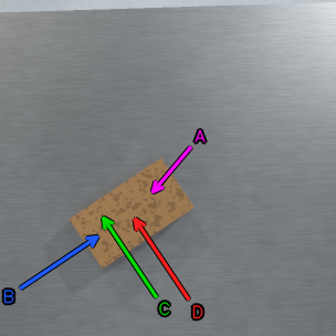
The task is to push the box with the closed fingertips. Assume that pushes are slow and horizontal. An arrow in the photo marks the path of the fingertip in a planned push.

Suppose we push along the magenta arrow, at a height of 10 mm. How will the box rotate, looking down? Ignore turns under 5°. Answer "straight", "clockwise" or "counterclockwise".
straight
